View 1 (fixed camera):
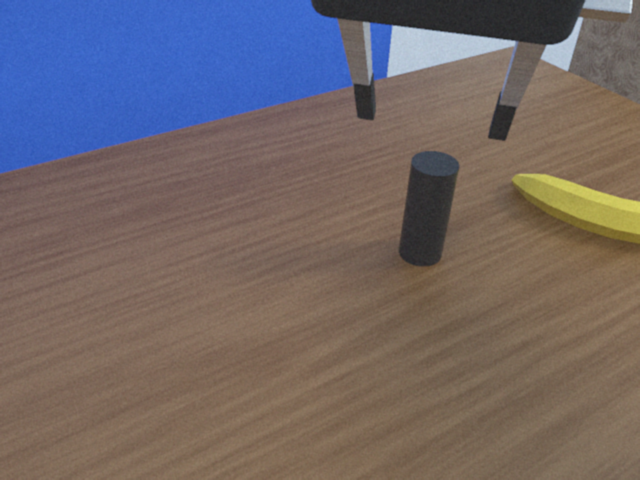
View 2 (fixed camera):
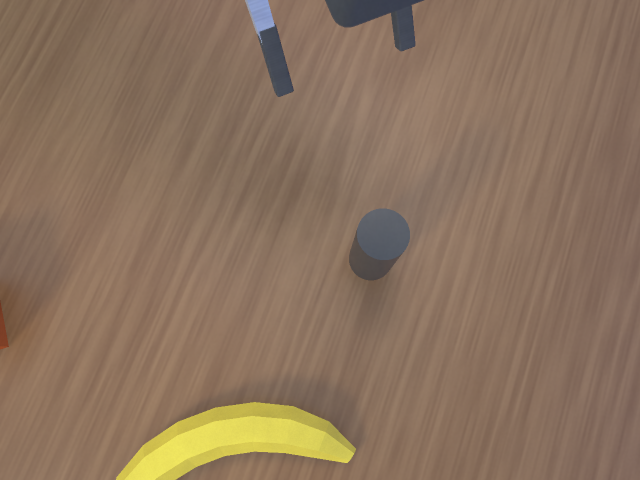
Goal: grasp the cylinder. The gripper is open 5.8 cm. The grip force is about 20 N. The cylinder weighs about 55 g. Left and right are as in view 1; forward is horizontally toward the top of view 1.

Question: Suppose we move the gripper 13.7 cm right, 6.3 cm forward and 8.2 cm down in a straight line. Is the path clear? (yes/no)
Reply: yes
